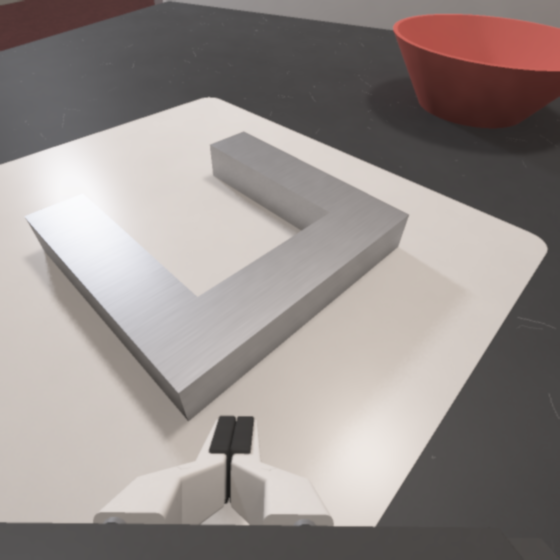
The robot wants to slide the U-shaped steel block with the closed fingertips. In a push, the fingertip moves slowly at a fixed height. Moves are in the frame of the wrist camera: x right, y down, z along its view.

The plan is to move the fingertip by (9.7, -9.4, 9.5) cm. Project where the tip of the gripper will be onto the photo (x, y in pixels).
(425, 202)

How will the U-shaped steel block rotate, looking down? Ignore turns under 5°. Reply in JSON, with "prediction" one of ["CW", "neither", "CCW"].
{"prediction": "neither"}

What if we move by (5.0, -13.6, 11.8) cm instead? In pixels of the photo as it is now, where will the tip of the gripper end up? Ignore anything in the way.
(337, 143)

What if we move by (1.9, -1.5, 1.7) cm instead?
(294, 376)
